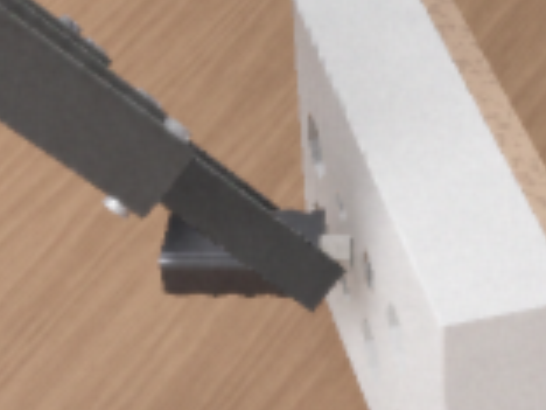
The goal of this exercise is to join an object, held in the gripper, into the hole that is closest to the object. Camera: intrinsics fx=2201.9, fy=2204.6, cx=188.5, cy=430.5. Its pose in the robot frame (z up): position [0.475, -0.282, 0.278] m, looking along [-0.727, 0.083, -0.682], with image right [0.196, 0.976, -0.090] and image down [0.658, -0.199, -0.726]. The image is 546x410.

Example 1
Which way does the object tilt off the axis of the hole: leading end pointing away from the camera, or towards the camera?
Towards
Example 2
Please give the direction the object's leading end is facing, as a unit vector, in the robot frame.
[0.33, 0.94, 0.01]
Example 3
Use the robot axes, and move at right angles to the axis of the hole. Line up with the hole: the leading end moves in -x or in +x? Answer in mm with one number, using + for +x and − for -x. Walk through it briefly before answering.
Move down in the image ≈ 3.2 mm, along [0.64, 0.00, -0.77]
Move away from the camera ≈ -2.4 mm, along [-0.77, 0.00, -0.64]
x: 3.2 × 0.64 + -2.4 × -0.77 = 3.9 mm
Answer: 3.9
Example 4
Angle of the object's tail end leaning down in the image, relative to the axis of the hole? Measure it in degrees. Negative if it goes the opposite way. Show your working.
Leading end at (351, 254)
30 mm back along its center line: (178, 251)
If it were straight, that would be at (179, 288)
The difference has a component of 36.5 px up in the image
At about 5.87 px/mm, that's 36.5 / 5.87 = 6.2 mm
Its tail end leans asin(6.2 / 30) = 12° that way, so its leading end points down in the image
Answer: -12
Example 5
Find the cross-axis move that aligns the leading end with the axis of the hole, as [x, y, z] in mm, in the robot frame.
[3.9, 0.0, -0.9]
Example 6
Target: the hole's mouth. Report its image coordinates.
(367, 269)
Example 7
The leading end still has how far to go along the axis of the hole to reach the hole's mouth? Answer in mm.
1.8 mm
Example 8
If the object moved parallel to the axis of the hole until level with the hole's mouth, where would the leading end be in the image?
(361, 252)
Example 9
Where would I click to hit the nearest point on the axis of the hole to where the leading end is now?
(357, 271)
